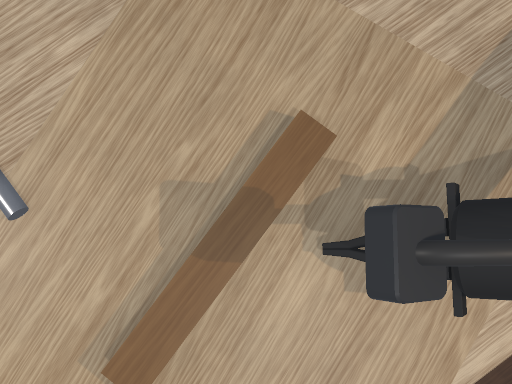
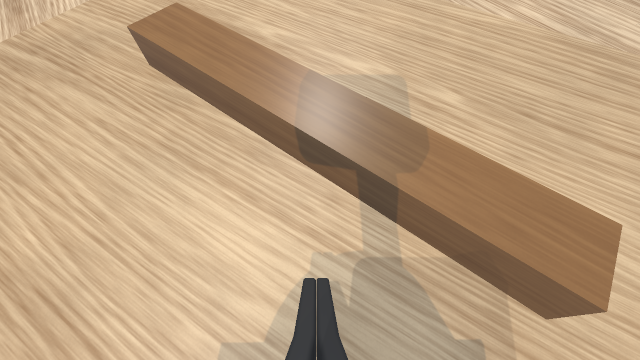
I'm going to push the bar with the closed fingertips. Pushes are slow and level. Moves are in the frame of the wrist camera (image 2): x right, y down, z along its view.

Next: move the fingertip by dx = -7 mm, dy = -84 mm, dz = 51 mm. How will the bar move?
It slides along with almost no turn.
